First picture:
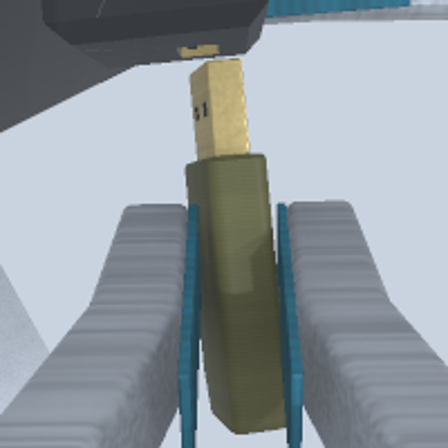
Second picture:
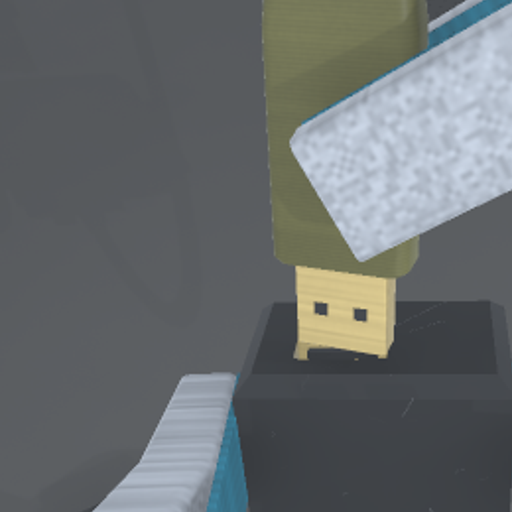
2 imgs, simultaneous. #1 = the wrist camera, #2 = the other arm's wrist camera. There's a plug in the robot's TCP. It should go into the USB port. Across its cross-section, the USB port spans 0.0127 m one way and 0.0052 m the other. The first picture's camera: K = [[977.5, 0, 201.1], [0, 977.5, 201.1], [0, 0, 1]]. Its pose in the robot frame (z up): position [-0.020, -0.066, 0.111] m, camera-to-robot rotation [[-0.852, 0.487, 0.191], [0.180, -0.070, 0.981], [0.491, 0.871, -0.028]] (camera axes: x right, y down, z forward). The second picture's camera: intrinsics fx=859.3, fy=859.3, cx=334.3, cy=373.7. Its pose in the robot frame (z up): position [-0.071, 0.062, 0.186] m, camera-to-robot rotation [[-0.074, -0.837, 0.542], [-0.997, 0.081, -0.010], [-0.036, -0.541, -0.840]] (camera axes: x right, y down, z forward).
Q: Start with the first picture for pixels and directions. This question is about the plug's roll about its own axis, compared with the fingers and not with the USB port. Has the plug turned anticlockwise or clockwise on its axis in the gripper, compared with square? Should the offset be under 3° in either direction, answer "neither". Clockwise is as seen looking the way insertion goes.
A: clockwise
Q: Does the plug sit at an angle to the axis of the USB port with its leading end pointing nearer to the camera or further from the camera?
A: further
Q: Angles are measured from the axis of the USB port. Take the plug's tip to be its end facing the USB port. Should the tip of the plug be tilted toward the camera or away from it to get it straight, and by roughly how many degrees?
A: Toward the camera, 3°
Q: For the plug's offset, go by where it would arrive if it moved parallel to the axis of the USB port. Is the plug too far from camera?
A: No
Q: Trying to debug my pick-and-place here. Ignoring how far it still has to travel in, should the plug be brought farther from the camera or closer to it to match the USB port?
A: Farther
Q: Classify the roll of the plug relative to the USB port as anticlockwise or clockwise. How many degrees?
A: clockwise, 13°
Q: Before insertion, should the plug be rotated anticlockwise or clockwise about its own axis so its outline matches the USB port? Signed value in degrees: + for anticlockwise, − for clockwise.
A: 13
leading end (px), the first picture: (213, 66)
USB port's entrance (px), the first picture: (198, 51)
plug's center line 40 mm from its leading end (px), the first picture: (243, 374)
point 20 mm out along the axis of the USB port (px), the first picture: (213, 203)
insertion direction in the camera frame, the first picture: [-0.10, -0.99, -0.05]
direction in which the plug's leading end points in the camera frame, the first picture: [-0.10, -1.00, 0.00]
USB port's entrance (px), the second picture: (341, 348)
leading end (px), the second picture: (346, 341)
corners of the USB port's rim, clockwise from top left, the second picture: (297, 339), (388, 338), (387, 358), (292, 358)
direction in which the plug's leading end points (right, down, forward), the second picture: [0.01, 0.84, 0.55]
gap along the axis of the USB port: 2 mm
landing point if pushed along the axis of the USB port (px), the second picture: (347, 355)
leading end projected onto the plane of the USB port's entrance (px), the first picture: (212, 48)
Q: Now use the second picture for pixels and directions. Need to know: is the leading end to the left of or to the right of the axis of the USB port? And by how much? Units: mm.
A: right, 1 mm
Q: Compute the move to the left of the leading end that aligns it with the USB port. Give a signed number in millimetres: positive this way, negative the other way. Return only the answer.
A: 1
